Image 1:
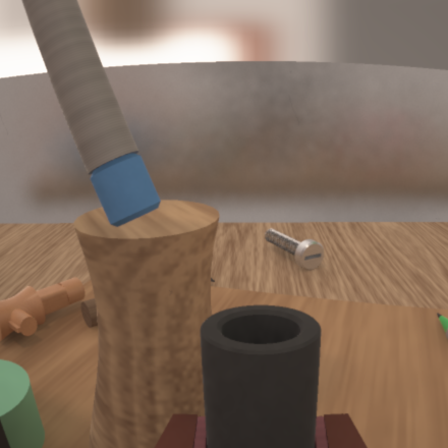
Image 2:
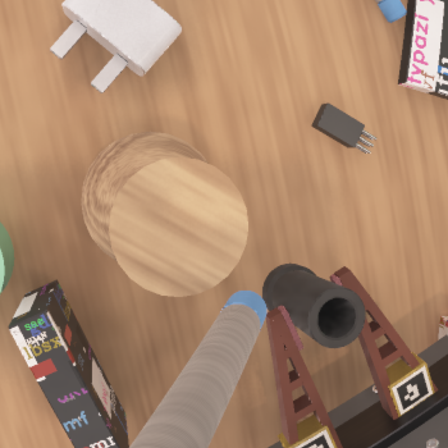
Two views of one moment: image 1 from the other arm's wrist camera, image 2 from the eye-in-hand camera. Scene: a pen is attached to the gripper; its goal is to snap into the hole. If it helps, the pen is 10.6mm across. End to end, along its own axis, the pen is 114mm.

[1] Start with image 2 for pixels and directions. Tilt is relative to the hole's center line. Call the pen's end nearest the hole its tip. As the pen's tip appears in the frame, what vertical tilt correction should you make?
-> Tip tilted down

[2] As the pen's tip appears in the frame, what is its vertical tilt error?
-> Tip tilted up

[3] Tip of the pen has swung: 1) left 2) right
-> 2

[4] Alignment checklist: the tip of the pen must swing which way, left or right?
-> left

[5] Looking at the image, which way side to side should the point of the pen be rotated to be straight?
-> Left

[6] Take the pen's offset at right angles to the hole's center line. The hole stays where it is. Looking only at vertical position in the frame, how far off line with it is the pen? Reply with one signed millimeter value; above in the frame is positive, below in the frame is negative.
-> +6 mm

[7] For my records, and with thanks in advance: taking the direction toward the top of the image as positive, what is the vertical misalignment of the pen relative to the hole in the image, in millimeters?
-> +6 mm

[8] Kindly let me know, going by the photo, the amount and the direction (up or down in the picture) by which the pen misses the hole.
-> Up, 6 mm

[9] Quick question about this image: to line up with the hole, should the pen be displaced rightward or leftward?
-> It should be displaced rightward.

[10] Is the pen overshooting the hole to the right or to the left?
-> left
